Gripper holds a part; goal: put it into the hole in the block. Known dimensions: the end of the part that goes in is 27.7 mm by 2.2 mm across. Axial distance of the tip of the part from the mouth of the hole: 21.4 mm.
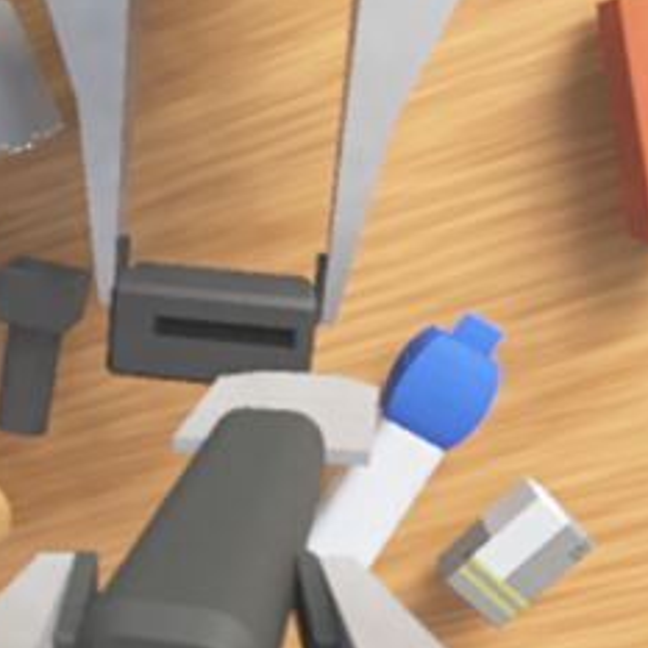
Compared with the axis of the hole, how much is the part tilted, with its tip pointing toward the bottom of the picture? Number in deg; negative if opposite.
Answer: 1
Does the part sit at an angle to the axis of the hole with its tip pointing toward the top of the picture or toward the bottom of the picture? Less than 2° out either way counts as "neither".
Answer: neither
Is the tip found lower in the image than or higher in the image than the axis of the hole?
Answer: Lower
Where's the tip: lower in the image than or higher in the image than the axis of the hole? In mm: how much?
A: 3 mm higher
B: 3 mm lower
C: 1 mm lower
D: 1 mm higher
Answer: B
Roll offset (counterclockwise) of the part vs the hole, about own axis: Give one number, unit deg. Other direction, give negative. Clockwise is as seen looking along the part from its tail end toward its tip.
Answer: 5
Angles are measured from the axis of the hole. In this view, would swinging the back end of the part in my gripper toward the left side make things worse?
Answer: Yes
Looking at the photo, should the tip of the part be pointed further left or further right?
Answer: It should be pointed further left.
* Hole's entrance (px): [224, 332]
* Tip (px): [302, 376]
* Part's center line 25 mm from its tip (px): [285, 416]
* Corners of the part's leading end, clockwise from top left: [265, 371], [339, 376], [339, 382], [265, 377]
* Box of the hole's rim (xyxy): [153, 315, 297, 349]
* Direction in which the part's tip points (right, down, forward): [0.23, -0.20, 0.95]
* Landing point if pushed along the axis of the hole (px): [299, 348]
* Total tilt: 8°
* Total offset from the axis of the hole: 16 mm
